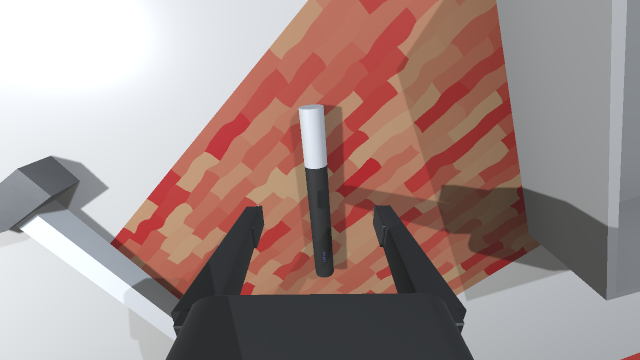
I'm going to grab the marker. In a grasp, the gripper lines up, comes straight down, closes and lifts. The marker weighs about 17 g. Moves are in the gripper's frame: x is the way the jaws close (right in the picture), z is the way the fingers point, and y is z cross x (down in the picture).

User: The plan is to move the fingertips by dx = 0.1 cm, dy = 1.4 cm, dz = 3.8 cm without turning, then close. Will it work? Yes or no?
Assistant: No

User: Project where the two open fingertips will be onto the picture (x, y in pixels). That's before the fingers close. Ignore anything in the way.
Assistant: (276, 202) and (363, 201)

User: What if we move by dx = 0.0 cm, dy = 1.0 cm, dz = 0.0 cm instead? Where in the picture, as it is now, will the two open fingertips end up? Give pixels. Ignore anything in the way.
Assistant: (264, 228) and (372, 227)

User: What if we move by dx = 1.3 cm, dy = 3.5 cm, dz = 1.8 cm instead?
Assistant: (292, 242) and (383, 241)

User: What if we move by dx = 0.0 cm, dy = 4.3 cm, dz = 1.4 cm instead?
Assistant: (272, 256) and (364, 256)

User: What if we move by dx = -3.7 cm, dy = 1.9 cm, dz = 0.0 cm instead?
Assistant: (205, 241) and (310, 240)
